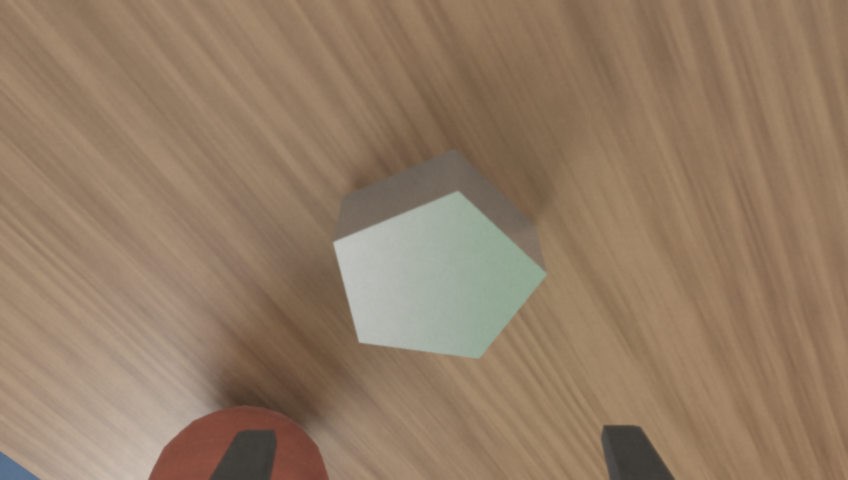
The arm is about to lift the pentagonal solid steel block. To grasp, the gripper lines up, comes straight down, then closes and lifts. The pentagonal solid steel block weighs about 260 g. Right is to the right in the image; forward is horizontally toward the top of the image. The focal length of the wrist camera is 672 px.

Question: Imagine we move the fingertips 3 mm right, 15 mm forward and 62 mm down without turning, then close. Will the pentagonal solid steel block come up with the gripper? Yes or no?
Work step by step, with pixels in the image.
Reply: Open fingertips: (328, 184) and (567, 180)
Their height above the table: 5 mm
Way in: clear.
The fingers overlap it by 15 mm from their tips.
They meet a corner or a slope.
That's too steep for friction to hold.
Answer: No
